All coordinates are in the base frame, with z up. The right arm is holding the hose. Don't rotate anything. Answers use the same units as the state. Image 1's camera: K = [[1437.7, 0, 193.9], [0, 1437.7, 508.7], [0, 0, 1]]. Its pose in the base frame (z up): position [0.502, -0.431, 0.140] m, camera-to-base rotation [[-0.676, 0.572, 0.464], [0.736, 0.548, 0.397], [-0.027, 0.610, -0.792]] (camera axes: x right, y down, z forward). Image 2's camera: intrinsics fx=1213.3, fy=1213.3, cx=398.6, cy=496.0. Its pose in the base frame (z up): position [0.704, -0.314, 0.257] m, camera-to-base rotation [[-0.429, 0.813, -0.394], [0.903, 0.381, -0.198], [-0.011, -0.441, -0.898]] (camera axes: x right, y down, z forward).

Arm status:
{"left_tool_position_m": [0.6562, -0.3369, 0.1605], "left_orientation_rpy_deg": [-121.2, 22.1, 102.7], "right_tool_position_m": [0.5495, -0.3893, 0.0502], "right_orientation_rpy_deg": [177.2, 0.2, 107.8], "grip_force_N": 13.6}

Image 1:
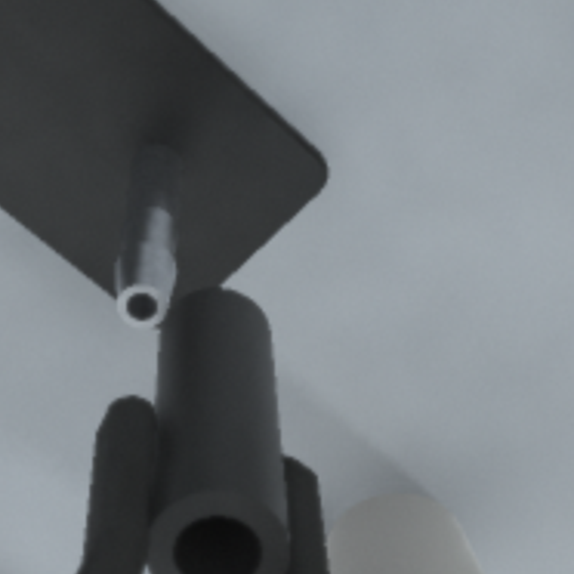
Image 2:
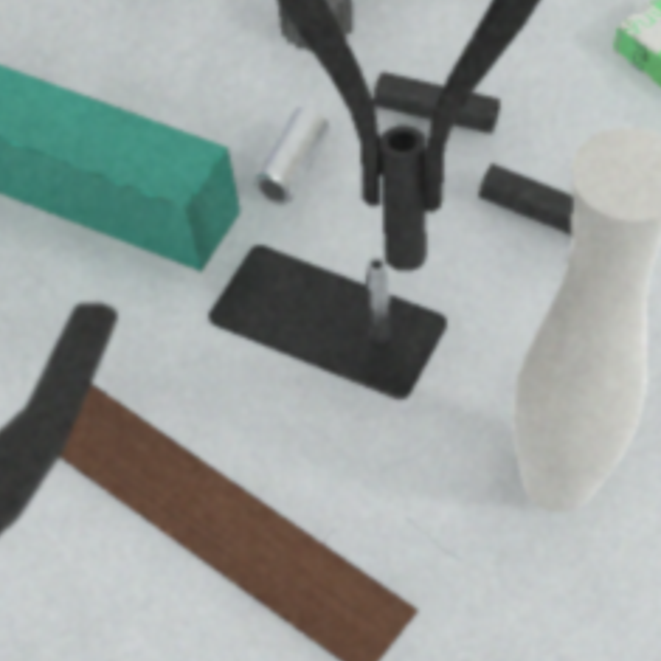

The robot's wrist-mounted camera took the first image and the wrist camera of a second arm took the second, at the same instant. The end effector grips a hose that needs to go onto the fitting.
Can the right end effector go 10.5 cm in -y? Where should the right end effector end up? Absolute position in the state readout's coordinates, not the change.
[0.5495, -0.4943, 0.0502]
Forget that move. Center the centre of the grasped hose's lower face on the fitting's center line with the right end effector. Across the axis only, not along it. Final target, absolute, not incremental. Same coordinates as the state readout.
[0.5526, -0.3952, 0.0502]
